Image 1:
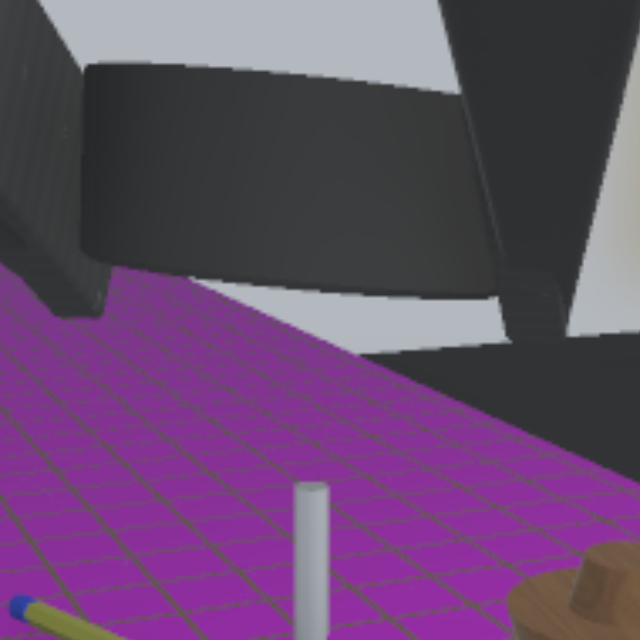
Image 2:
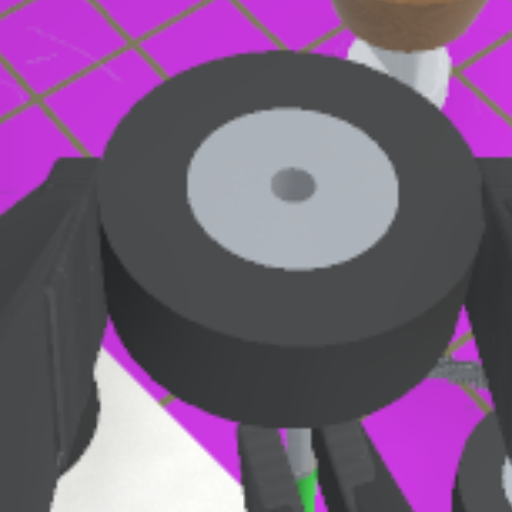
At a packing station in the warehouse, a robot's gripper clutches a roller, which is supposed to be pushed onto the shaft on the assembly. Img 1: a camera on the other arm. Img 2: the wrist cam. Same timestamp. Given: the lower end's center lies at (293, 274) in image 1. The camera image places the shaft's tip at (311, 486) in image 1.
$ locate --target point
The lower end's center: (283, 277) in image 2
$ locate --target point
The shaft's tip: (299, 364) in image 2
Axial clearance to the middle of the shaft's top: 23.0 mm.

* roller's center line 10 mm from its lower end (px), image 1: (301, 174)
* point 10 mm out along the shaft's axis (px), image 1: (311, 398)
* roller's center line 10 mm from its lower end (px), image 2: (288, 227)
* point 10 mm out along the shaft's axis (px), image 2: (299, 329)
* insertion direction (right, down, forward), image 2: [-0.01, 0.54, 0.84]
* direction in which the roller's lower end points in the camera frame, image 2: [-0.07, 0.62, 0.78]
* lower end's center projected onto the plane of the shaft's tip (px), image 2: (284, 362)
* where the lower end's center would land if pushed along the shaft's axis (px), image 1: (294, 484)
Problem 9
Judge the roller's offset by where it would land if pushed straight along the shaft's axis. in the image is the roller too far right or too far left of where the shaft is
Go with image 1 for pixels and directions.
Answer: too far left
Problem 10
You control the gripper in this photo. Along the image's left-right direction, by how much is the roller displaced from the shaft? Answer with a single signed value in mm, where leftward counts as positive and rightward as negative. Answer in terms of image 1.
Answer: +1.9 mm
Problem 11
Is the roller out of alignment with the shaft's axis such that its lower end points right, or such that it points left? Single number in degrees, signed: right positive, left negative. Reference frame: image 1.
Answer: -5.3
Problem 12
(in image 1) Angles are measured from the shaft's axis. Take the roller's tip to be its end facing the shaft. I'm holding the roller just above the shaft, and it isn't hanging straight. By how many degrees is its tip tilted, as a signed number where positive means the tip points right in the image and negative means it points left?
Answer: -5.3°
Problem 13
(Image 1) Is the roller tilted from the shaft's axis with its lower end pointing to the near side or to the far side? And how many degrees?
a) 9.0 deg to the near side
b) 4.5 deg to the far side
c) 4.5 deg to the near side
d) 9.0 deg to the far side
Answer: c
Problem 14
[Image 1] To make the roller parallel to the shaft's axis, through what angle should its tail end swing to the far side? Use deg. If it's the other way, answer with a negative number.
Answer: -4.5
